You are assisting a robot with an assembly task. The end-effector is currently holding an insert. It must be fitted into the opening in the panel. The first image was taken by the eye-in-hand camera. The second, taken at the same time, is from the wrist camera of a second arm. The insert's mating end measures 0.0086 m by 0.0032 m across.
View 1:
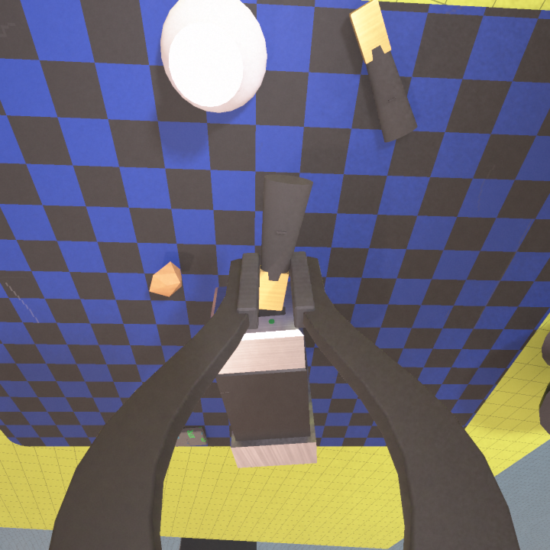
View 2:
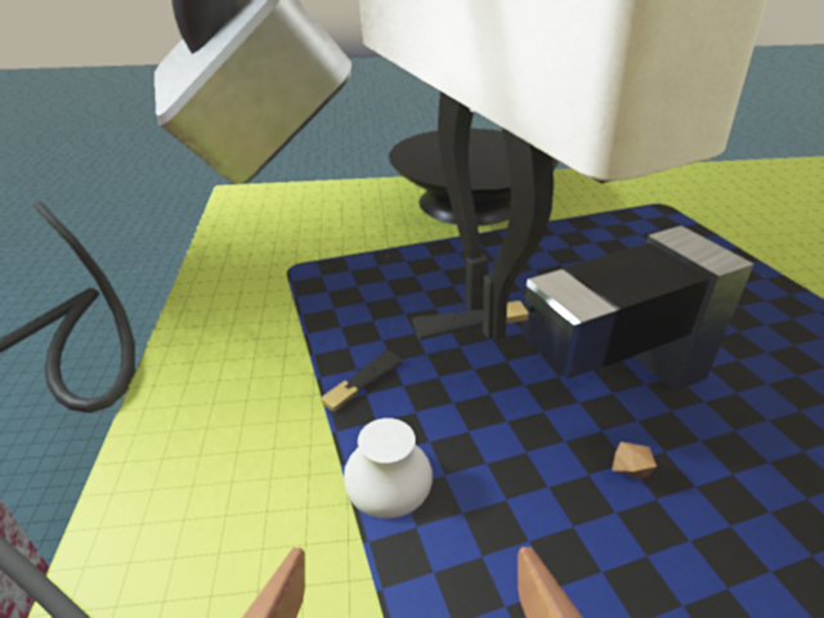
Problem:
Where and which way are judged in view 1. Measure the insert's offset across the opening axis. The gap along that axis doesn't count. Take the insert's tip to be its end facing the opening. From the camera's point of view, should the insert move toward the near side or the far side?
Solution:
Toward the far side.

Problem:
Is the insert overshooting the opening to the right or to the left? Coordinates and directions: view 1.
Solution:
left

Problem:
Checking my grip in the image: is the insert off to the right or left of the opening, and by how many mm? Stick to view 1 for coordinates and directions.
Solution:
Left, 0.7 mm

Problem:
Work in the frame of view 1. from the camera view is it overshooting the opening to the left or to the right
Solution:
to the left

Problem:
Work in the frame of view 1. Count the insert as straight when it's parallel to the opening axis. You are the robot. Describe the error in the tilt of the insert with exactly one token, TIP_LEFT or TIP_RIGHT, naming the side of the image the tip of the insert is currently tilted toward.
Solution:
TIP_LEFT

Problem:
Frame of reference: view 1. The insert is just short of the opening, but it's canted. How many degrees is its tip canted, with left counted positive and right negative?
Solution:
+12°
